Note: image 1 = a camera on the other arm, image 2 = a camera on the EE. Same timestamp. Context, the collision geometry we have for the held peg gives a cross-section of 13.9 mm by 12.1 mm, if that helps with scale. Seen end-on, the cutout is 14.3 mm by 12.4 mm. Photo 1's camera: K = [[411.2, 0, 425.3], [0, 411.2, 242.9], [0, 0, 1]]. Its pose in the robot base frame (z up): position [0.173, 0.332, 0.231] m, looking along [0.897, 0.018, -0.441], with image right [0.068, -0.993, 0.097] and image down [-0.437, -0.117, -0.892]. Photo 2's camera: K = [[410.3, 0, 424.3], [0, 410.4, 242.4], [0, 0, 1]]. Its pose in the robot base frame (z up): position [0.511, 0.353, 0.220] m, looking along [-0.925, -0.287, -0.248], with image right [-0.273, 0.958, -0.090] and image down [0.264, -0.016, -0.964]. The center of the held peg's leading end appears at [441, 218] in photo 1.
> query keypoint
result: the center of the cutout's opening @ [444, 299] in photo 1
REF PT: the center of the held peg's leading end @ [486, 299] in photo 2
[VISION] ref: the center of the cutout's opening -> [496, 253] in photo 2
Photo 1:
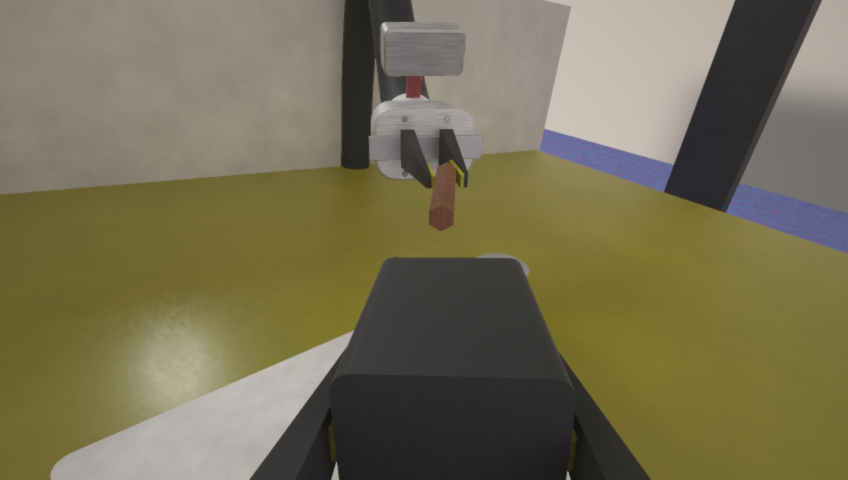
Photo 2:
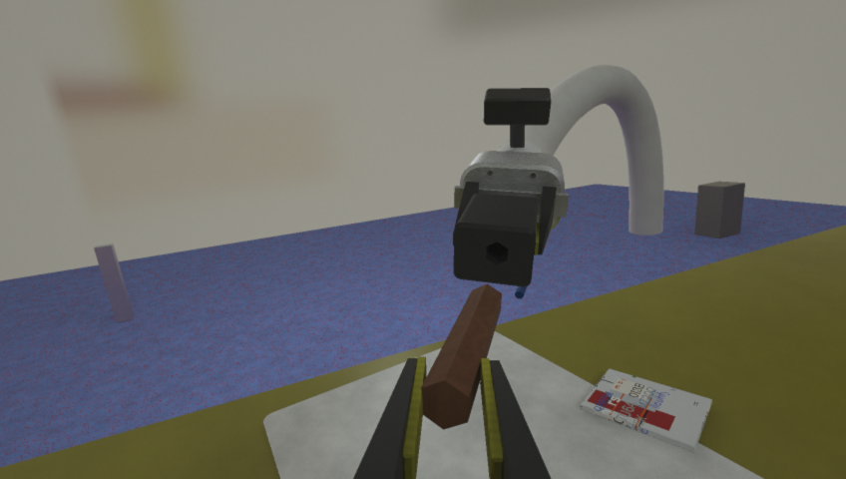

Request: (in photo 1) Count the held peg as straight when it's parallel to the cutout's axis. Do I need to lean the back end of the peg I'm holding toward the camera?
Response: No.
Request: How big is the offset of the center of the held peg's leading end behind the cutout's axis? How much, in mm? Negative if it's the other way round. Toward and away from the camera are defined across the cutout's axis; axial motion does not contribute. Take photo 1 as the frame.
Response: -9.3
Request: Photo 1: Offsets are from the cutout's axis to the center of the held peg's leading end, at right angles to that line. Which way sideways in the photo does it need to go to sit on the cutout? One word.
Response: right
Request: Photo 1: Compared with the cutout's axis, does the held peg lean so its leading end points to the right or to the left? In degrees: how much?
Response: 1 degree left
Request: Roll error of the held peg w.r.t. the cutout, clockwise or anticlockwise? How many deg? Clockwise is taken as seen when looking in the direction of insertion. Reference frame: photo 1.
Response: 2 degrees anticlockwise
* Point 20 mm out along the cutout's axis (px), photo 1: [445, 276]
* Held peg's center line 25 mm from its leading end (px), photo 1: [443, 199]
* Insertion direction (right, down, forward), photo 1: [-0.06, 0.33, -0.94]
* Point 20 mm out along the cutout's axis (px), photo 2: [492, 268]
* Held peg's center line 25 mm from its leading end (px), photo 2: [475, 325]
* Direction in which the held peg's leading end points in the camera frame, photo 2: [0.29, -0.23, 0.93]
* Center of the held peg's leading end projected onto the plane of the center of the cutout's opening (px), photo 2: [502, 238]
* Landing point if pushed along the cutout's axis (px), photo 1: [436, 273]
